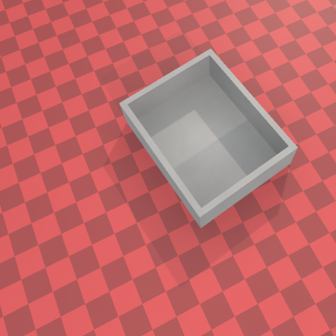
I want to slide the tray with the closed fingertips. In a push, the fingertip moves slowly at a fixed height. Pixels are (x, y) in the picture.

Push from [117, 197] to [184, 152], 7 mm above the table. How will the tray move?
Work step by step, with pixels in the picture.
In the picture, it goes mostly right.
The center of mass is at [206, 136].
The push's line passes through the center of mass.
Pushing right, through the center of mass, slides it with almost no turn.
Answer: It slides along with almost no turn.
